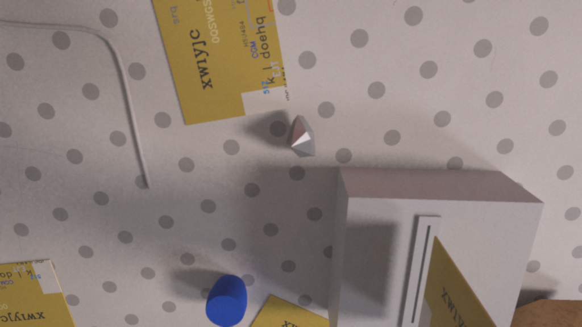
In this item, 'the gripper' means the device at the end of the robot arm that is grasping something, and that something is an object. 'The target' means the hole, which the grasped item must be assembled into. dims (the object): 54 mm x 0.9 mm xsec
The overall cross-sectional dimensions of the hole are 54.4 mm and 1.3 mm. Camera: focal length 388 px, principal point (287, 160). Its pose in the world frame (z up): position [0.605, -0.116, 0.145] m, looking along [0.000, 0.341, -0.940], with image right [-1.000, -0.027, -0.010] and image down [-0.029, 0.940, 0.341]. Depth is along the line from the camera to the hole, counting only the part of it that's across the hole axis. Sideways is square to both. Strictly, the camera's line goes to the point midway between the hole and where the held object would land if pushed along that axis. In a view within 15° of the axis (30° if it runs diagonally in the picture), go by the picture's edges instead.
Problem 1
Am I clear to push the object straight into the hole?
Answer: Yes. It's lined up and straight, so slide it straight in.
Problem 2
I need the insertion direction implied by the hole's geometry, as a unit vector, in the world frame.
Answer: [0.00, 0.00, -1.00]
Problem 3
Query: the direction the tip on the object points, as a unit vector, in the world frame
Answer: [0.00, 0.00, -1.00]
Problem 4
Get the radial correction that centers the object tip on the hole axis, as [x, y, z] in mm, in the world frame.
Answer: [-0.2, -0.1, 0.0]
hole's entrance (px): (420, 276)
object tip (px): (425, 288)
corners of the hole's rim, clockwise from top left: (427, 227), (430, 227), (414, 321), (411, 321)
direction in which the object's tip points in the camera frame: [0.01, -0.34, 0.94]
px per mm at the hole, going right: 2.2
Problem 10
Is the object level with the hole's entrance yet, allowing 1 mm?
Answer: no
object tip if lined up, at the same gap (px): (426, 288)
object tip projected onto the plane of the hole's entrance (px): (420, 276)
